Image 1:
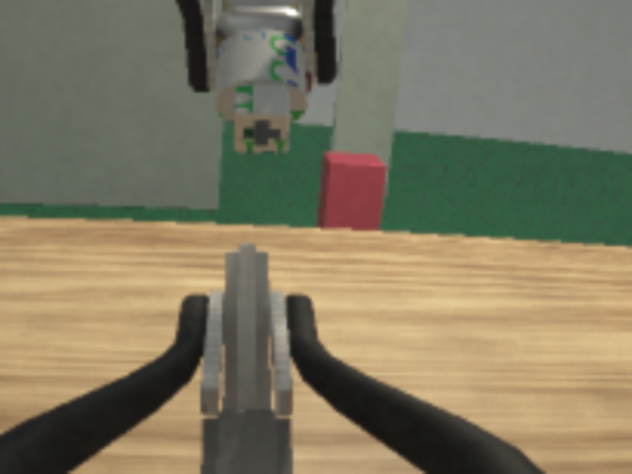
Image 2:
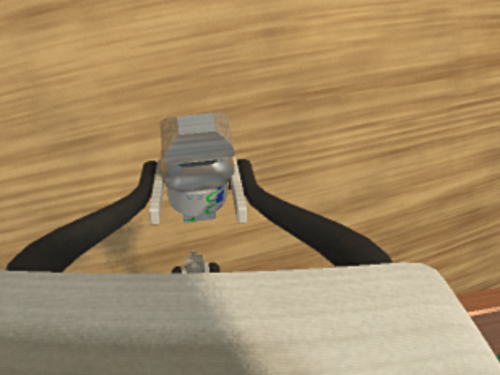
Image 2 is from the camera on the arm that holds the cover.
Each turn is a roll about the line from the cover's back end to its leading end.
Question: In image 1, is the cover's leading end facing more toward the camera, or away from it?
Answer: Toward

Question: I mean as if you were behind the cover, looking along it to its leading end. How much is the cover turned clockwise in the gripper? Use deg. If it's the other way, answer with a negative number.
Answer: -6

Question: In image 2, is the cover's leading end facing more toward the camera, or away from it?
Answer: Away

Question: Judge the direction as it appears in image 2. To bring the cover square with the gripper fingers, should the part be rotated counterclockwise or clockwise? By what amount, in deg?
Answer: Clockwise, 6°

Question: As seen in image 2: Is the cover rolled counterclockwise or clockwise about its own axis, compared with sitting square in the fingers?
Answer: Counterclockwise
